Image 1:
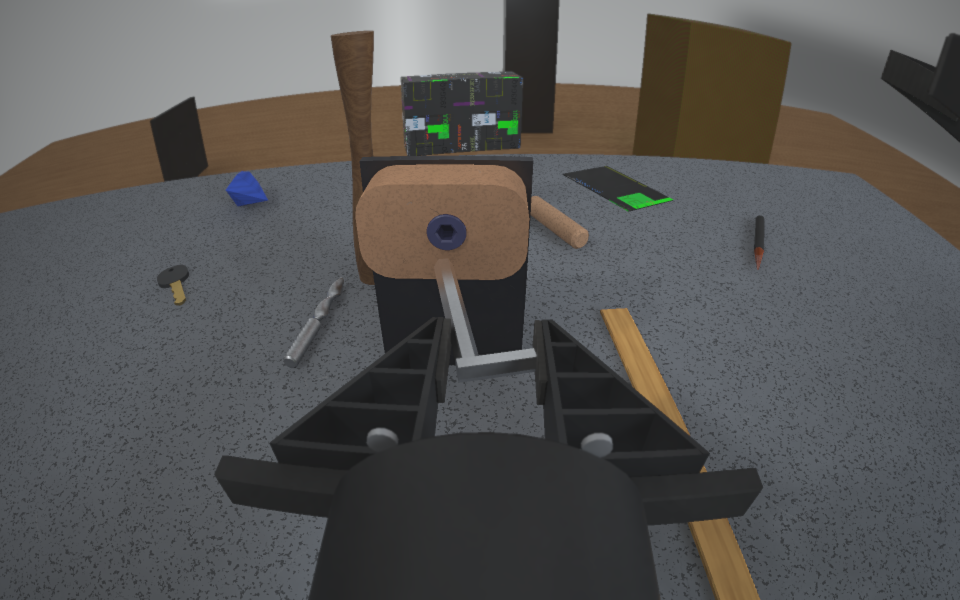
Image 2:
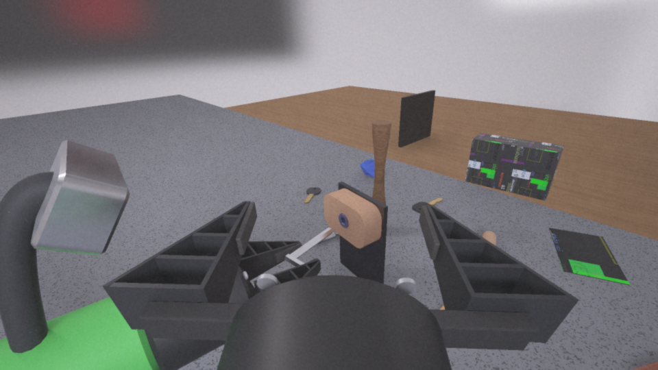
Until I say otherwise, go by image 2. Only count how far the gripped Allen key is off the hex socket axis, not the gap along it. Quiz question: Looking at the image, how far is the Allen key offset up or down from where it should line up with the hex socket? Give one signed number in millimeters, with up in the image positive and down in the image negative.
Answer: -3 mm
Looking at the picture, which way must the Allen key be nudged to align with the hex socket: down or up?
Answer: Up
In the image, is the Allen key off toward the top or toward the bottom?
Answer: Bottom
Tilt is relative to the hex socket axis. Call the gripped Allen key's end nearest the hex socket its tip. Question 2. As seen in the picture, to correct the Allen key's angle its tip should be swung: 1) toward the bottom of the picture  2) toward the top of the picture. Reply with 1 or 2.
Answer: 1
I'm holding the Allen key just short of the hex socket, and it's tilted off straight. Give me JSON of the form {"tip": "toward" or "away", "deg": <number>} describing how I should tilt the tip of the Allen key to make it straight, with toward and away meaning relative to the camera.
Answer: {"tip": "toward", "deg": 9}
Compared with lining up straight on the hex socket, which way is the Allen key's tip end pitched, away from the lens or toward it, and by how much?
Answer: Away from the lens, 9°
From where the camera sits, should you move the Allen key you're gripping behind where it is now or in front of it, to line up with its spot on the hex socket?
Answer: In front
